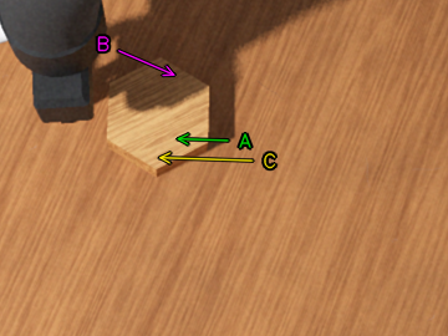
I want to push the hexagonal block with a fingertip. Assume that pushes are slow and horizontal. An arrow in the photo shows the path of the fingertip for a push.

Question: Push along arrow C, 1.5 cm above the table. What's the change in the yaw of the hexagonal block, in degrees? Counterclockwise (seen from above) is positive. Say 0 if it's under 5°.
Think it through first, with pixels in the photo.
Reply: The push goes from (252, 160) to (160, 157).
In the photo, it goes mostly left.
The center of mass is at (158, 117).
The push's line passes below the center of mass.
Pushing left, below the center of mass, turns it clockwise.
Answer: -29
